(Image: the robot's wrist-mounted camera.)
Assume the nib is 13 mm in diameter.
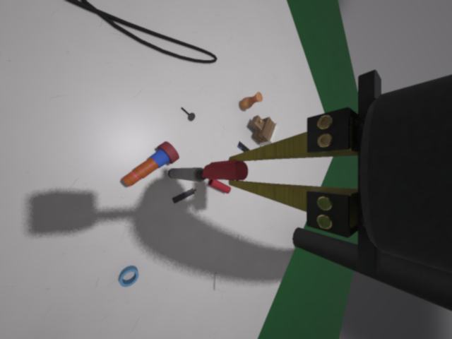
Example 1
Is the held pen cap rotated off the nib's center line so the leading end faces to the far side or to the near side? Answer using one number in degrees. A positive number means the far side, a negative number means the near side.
-4
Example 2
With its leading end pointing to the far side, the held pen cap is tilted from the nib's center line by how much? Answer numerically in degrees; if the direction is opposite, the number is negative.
-4
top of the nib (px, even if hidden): [206, 175]
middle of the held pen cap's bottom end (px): [209, 171]
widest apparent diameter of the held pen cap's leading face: 15 px
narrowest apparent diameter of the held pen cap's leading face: 12 px
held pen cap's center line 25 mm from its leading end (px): [223, 171]
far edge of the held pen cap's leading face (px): [215, 172]
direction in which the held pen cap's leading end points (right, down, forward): [-0.66, 0.03, 0.75]
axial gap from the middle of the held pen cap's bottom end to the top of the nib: 6.6 mm
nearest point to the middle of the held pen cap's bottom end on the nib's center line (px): [209, 175]
